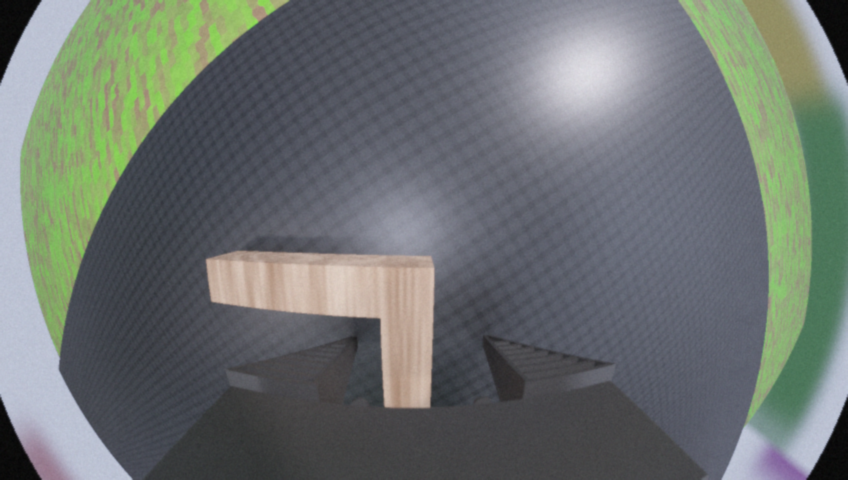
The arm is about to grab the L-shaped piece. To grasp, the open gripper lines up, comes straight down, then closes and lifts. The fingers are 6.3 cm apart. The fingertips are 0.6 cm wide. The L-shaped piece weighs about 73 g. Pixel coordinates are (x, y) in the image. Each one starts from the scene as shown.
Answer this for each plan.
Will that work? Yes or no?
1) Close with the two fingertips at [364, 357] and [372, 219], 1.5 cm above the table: Yes
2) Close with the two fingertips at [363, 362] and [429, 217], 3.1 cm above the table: No
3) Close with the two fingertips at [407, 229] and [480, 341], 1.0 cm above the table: No
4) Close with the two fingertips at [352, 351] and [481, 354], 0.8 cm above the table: Yes
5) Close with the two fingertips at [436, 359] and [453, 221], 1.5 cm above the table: No
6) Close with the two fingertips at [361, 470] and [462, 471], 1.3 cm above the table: Yes
